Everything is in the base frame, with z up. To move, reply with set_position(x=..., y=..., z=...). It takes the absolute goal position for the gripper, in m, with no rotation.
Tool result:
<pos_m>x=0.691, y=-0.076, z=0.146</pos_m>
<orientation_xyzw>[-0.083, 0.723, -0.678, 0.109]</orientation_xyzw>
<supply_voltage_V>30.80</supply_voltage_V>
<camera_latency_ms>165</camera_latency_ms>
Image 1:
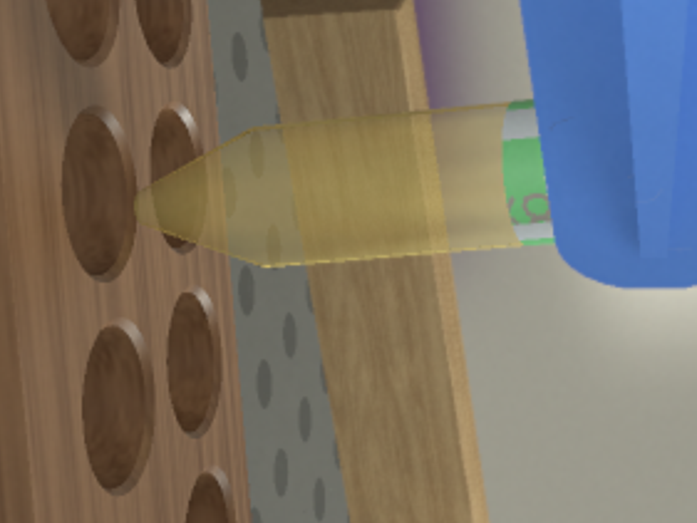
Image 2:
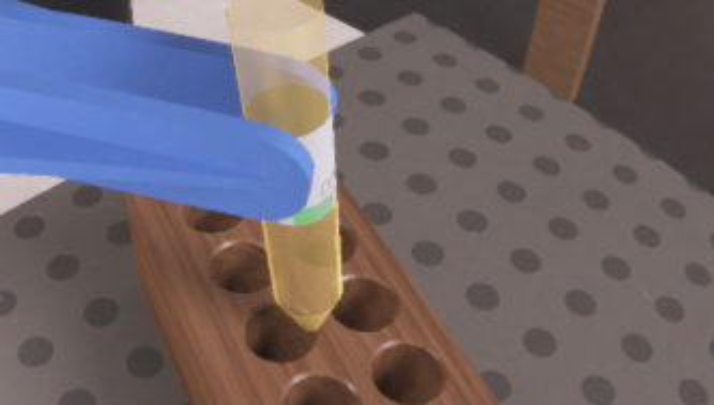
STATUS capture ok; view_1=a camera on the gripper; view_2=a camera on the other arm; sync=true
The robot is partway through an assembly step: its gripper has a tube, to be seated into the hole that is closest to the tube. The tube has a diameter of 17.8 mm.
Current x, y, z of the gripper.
x=0.691, y=-0.076, z=0.146
